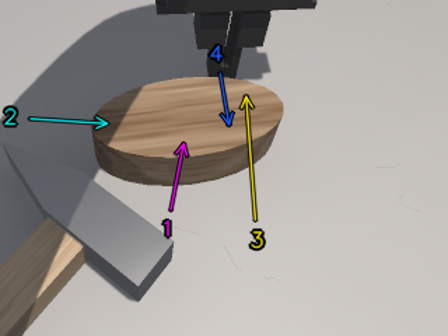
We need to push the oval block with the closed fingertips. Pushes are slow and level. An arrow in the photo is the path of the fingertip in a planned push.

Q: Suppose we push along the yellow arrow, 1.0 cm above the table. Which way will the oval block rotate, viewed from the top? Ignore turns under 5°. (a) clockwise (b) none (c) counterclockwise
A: c

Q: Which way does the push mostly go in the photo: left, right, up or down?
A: up
